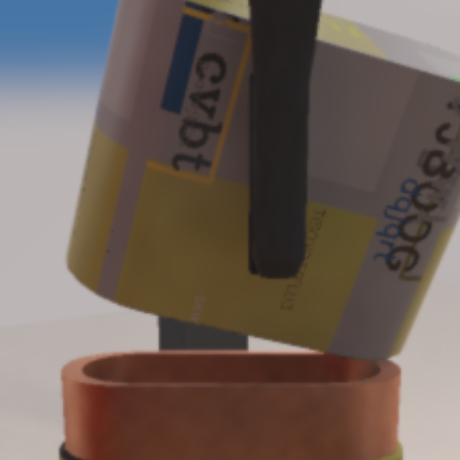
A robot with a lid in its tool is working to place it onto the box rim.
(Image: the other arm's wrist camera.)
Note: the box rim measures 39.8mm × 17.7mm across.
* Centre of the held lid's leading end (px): (239, 297)
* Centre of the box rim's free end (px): (230, 367)
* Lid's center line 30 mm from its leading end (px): (318, 47)
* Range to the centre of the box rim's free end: 11.4 cm
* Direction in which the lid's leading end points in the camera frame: [-0.27, 0.81, 0.52]
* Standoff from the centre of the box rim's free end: 7.2 mm
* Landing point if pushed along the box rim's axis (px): (239, 354)
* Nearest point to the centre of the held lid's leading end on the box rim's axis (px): (230, 306)
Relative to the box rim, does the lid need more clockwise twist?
Yes.
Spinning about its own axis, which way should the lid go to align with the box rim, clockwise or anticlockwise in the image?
It should go clockwise.
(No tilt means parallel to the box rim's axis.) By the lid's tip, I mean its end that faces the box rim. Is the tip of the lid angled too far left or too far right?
Too far left
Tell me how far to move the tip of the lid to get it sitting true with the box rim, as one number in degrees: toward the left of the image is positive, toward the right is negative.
-16°
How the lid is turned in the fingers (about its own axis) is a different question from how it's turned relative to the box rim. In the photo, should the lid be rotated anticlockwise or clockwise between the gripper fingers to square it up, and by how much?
It should be rotated 2° clockwise between the fingers.
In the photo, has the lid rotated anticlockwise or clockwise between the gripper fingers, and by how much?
It has rotated 2° anticlockwise between the fingers.
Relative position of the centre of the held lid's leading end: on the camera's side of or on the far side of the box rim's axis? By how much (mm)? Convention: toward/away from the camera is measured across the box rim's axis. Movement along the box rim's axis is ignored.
Far side, 6.7 mm
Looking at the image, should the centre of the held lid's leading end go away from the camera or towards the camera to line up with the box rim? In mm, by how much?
Towards, 6.7 mm
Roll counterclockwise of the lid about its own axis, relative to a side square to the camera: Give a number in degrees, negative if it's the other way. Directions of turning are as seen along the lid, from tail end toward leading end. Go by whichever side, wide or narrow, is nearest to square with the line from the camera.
12
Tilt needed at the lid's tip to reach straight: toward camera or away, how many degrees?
Toward, 15°
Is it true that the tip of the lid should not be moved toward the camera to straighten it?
No
